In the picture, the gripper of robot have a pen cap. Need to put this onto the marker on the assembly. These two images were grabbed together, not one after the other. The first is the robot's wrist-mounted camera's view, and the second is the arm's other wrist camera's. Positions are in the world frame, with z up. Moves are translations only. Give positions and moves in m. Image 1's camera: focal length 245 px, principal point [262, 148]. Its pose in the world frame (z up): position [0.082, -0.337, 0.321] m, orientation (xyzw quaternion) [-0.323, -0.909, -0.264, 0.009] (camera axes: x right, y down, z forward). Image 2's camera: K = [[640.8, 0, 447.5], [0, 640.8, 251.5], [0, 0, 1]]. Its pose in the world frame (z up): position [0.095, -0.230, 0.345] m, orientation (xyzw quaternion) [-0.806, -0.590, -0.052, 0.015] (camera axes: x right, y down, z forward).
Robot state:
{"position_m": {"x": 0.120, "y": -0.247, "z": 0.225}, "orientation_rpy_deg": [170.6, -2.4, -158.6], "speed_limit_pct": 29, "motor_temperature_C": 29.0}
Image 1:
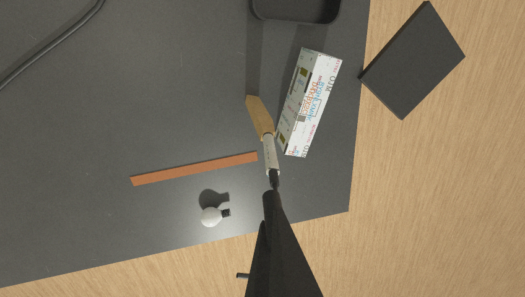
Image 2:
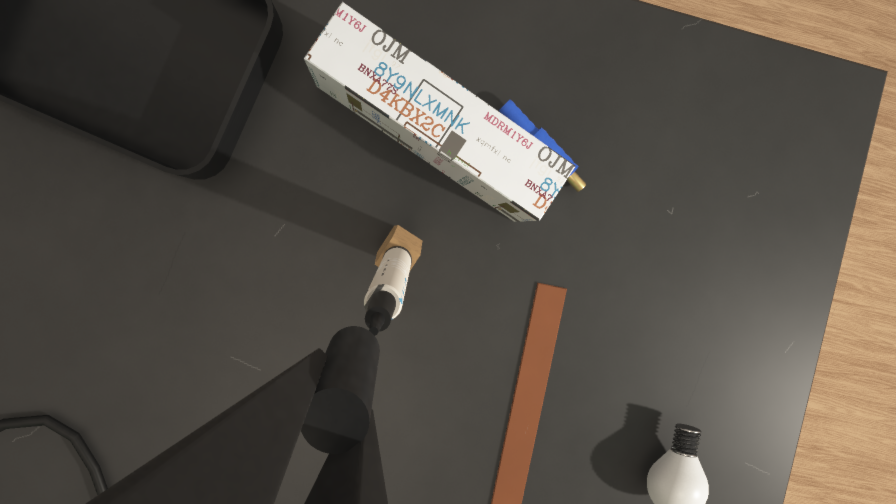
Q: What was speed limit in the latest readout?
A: 29%
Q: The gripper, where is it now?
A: {"x": 0.120, "y": -0.247, "z": 0.225}
